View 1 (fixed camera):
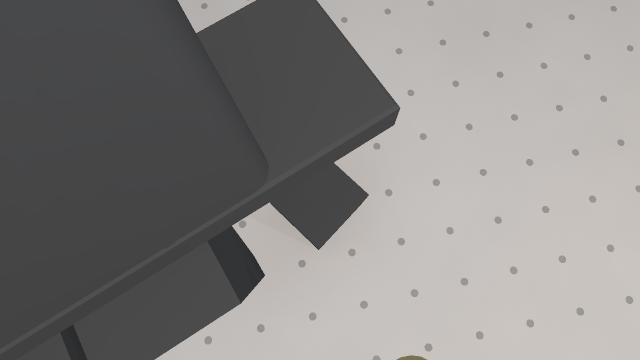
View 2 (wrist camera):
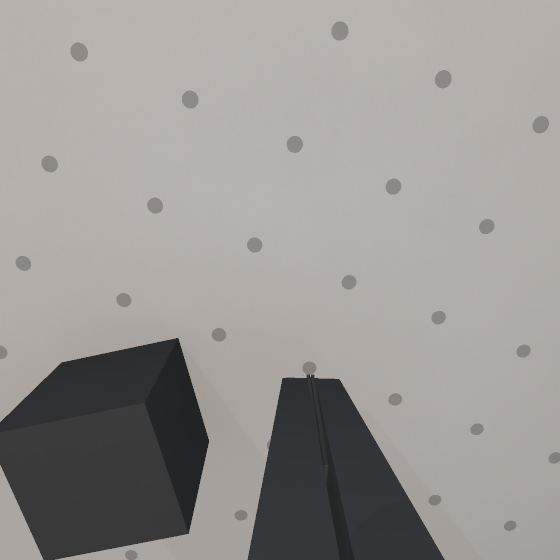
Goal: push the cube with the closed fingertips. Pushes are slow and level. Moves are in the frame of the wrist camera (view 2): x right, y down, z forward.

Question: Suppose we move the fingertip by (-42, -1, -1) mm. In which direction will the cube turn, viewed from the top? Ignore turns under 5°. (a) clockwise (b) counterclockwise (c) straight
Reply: b

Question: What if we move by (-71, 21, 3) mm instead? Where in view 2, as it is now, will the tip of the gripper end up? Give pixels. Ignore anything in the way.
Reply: (6, 480)

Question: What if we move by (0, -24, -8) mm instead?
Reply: (311, 290)

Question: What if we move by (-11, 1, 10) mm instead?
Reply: (260, 388)

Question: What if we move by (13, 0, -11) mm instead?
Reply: (378, 406)
